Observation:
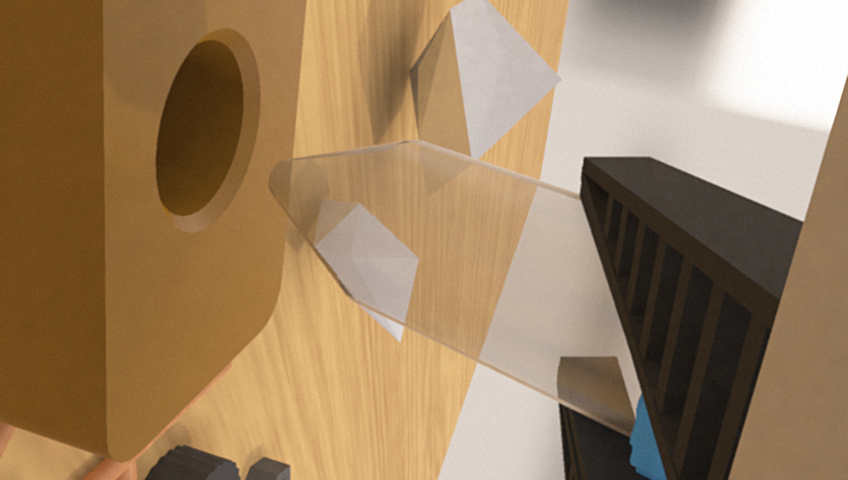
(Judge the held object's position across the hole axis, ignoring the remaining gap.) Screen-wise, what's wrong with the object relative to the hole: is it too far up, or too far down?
It's too far down on the screen.

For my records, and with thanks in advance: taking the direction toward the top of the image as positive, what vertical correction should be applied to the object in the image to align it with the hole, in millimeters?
+4 mm

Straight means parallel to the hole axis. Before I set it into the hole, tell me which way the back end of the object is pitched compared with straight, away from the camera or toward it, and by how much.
Toward the camera by 20°

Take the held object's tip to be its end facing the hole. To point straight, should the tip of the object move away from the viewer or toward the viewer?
toward

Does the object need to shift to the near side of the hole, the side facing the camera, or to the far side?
near

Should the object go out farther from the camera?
No

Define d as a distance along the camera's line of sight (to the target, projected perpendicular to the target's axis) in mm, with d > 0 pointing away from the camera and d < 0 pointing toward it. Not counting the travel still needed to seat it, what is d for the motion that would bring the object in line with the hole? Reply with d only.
-1

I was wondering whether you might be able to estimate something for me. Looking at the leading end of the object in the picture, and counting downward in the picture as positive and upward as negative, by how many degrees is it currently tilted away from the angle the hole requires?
-6°

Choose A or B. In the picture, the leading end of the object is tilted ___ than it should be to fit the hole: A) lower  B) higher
B

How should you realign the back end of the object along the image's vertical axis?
Tilt it up
